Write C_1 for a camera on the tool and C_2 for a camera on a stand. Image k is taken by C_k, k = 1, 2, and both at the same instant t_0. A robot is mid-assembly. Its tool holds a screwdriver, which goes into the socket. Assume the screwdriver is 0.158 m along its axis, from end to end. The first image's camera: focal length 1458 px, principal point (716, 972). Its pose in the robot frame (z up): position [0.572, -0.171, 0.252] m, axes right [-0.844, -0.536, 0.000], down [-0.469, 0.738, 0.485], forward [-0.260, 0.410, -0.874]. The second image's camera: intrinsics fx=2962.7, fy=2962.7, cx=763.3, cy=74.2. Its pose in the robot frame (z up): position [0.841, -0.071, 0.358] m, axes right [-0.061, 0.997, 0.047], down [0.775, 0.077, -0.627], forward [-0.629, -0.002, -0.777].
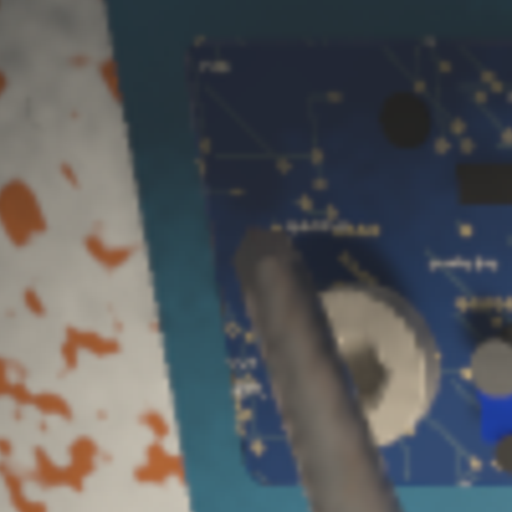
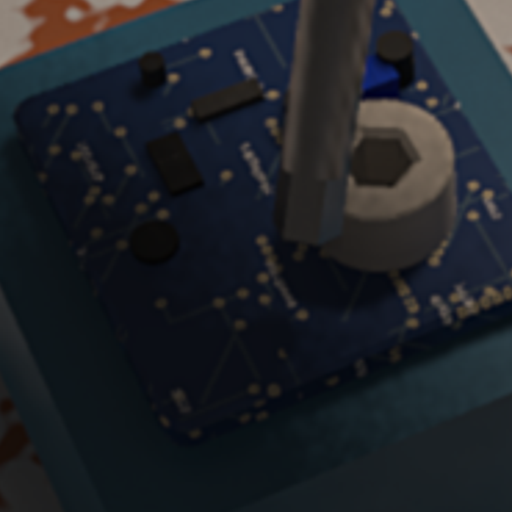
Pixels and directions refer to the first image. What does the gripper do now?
Tilt the screwdriver's rear end 20° left and 20° toward the top of the picture, pivoting on its tip. Roll it 5° counterclockwise, as seen from its rear end. Shift the screwdriver 9 mm right and 14 mm toward the bottom of the picture. Then guide it straight in.
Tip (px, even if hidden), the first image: (268, 259)
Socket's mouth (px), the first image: (350, 371)
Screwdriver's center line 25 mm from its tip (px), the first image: (300, 349)
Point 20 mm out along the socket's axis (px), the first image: (315, 391)
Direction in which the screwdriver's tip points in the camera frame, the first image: [-0.34, -0.73, 0.60]
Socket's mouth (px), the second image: (377, 157)
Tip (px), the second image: (306, 232)
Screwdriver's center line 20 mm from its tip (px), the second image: (324, 95)
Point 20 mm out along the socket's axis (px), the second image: (369, 64)
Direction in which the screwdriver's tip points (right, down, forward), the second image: [-0.18, 0.90, 0.38]
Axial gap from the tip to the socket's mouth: 2 mm
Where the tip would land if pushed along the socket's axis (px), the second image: (307, 241)
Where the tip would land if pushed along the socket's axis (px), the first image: (272, 258)
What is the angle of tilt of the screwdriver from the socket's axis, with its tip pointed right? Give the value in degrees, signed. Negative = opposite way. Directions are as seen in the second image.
-13
